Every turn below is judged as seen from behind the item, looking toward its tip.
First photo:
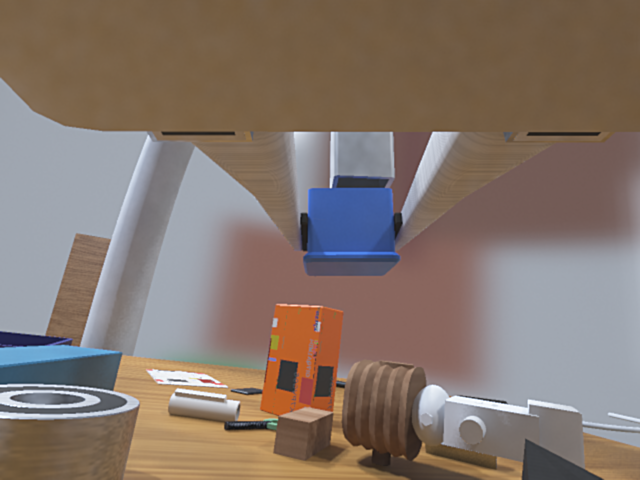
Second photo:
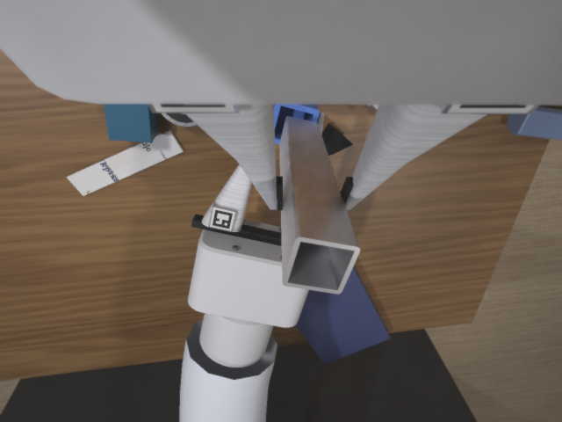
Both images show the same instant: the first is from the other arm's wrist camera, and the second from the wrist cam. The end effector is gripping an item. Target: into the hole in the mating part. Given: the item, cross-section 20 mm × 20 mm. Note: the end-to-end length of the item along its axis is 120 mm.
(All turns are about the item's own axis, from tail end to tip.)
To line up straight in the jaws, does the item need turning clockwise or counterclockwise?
Counterclockwise
